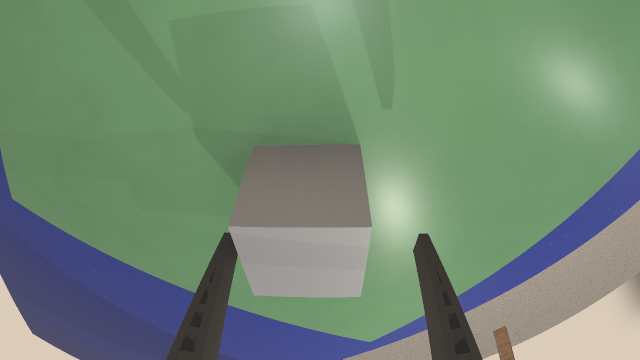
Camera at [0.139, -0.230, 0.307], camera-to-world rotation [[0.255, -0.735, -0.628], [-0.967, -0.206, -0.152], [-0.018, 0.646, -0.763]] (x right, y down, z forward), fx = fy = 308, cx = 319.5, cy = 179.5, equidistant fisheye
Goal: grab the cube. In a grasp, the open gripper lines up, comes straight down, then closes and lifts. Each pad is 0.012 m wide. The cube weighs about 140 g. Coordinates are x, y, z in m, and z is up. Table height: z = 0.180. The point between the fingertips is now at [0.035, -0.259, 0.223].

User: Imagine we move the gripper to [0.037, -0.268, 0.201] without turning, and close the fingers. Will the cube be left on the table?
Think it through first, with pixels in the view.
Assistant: Open fingertips: [262, 207] and [423, 207]
Their height above the table: 0.021 m
Way in: a finger hits the cube at [239, 251].
Answer: Yes.

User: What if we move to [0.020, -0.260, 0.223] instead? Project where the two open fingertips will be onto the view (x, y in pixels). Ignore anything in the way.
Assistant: [237, 260] and [403, 262]

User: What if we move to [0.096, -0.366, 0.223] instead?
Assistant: [514, 192] and [620, 189]

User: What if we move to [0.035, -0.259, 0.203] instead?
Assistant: [244, 209] and [408, 210]
